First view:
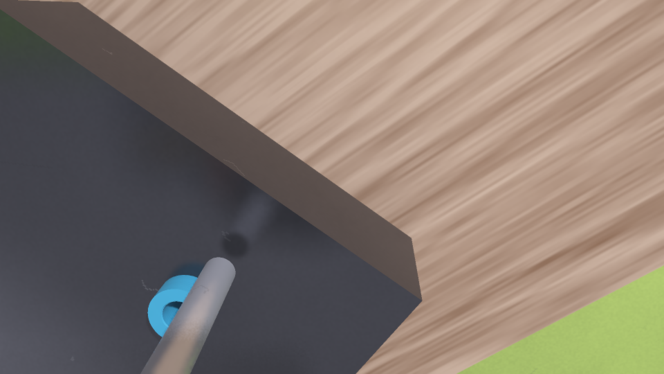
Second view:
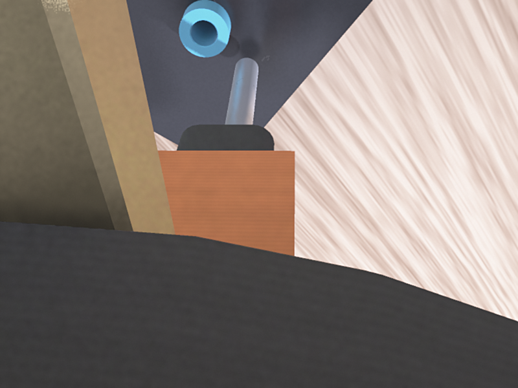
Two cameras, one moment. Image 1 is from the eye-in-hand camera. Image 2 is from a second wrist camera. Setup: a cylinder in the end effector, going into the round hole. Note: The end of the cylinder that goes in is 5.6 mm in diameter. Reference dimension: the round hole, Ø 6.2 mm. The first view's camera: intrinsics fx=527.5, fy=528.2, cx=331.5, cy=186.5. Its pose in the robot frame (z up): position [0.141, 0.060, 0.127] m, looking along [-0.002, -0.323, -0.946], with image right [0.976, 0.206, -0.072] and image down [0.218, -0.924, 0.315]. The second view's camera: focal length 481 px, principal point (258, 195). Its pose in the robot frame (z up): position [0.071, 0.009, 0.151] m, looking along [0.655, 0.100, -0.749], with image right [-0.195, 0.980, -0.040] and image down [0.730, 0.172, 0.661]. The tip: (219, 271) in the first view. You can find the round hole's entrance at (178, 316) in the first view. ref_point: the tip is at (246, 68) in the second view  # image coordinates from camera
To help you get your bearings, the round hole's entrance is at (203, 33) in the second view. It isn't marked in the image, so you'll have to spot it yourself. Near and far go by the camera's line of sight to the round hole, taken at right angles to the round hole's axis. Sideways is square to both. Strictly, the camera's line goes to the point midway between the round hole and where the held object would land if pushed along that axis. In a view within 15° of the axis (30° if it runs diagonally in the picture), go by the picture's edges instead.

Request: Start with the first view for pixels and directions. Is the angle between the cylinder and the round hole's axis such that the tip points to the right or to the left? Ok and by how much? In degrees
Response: Left, 1°
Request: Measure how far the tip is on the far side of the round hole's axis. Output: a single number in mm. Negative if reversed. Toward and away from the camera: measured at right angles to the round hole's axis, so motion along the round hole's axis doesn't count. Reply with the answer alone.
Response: -13
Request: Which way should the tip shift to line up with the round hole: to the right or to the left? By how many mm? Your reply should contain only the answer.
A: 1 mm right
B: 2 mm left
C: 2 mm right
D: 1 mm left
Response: B
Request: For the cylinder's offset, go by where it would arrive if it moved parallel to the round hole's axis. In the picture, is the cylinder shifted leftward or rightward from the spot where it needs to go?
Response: It's shifted rightward.
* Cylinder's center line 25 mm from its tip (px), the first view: (172, 362)
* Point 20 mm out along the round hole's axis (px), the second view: (191, 74)
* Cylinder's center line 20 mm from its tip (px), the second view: (240, 114)
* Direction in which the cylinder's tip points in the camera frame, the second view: [0.05, -0.68, 0.73]
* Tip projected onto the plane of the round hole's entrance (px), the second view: (246, 68)
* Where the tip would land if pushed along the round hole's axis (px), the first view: (220, 271)
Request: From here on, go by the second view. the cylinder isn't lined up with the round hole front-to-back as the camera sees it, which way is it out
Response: back, away from the camera
